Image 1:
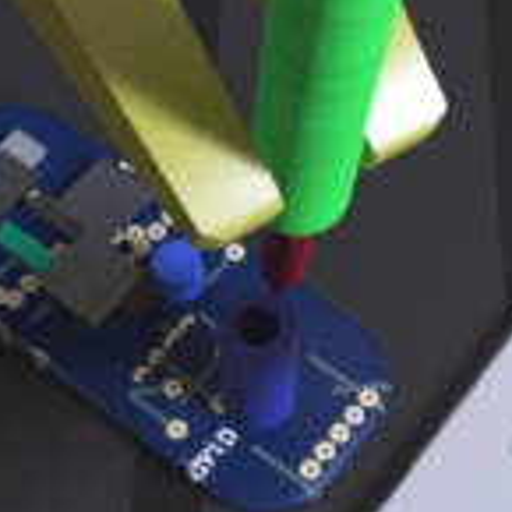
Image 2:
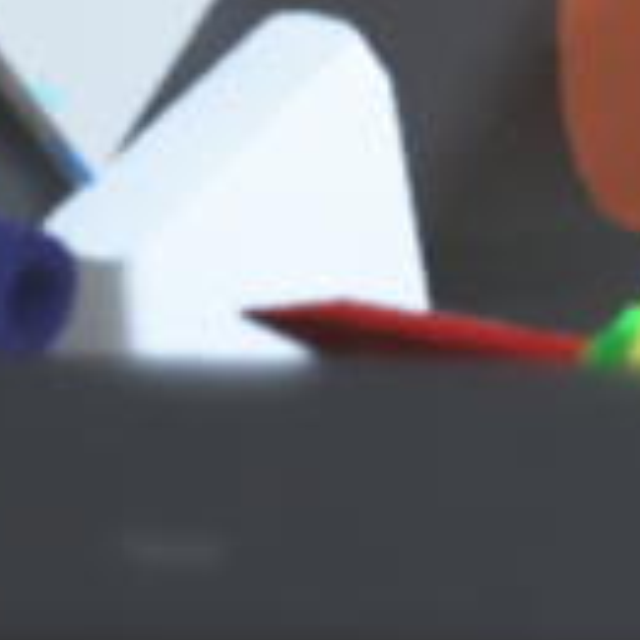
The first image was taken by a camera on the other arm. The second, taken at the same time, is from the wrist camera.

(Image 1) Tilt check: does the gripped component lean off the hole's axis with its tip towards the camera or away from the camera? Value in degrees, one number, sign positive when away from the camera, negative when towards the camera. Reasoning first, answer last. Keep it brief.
If it were straight, the gripped component would be seen about 28° from end-on
It's seen about 22° from end-on
Its tail end leans 28 - 22 = 6° towards the camera, so its tip points away from the camera
Answer: 6
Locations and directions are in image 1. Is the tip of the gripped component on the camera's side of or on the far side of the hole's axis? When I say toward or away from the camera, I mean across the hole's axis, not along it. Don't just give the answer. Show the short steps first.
Image 1: tip at x=276, y=292, hole at x=257, y=325
Image 2: tip at x=239, y=312, hole at x=33, y=297
Let g be the gap along the axis, d the offset away from image 1's camera, and s the offset to the right in image 1
s ≈ 1.8 mm
In image 1 it looks 2.9 mm out along the axis: 0.46 g + 0.89 d - 0.01 s = 2.9
In image 2 it looks 10.3 mm out along the axis: 0.81 g - 0.57 d - 0.16 s = 10.3
Solving: g = 11.3 mm, d = -2.5 mm
Answer: camera's side
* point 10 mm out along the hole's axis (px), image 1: x=256, y=273
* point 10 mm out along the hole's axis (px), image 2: x=185, y=342
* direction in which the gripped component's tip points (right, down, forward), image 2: [-0.97, -0.17, 0.16]
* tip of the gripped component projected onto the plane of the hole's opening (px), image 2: x=68, y=262
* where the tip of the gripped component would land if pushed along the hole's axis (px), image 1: x=276, y=350
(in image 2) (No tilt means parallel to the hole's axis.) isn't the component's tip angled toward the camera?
yes
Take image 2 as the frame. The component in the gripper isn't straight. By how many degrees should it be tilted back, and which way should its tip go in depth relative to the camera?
6°, tip away from the camera
